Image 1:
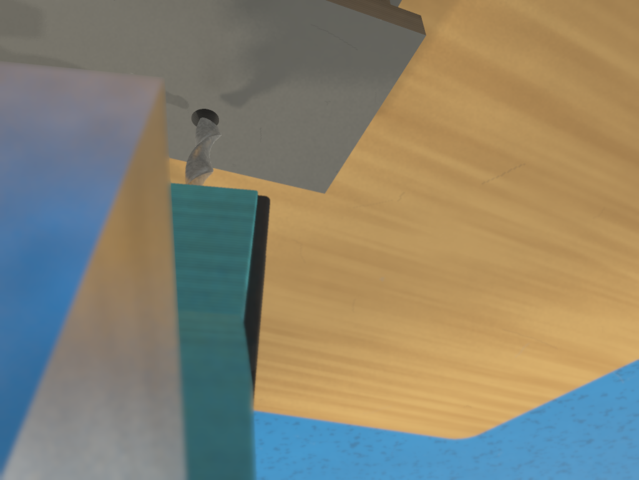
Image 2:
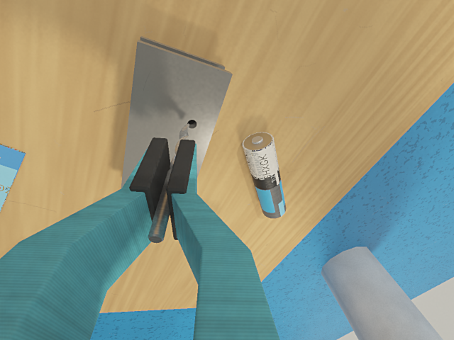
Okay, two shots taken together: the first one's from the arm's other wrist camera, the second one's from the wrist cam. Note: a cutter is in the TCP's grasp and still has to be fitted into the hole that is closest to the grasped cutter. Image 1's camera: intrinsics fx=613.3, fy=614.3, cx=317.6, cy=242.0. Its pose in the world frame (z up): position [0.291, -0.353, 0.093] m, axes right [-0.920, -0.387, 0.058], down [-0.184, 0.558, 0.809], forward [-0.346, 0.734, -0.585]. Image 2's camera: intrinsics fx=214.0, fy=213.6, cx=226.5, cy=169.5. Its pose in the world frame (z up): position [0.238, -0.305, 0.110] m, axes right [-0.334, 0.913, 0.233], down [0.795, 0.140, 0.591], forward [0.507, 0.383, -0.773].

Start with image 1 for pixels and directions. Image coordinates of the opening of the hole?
[205, 119]
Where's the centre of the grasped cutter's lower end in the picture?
[210, 126]
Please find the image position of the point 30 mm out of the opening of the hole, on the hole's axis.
[194, 276]
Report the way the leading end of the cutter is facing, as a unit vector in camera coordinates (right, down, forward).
[-0.01, -0.65, 0.76]
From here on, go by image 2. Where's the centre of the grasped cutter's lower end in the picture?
[186, 126]
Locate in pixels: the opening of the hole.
[192, 124]
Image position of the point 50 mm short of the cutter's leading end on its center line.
[159, 224]
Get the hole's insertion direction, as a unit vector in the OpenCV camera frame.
[-0.23, -0.59, 0.77]
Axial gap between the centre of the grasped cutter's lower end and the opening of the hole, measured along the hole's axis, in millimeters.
4.7 mm
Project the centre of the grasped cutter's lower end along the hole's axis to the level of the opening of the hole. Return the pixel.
[185, 122]
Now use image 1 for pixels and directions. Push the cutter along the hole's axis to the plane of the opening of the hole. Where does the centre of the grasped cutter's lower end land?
[211, 105]
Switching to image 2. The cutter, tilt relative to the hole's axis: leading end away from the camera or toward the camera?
Toward
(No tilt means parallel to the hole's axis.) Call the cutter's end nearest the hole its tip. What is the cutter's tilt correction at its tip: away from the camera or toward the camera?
The tip needs 2° away from the camera.
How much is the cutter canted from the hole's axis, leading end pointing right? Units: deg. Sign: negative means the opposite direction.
13
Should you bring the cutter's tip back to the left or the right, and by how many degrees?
The left, 13°
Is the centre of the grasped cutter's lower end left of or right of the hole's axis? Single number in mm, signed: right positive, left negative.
-2.8
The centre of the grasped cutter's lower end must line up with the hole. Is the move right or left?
Right
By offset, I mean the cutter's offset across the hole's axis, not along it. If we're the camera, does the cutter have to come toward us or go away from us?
away from us
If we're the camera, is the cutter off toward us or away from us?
toward us
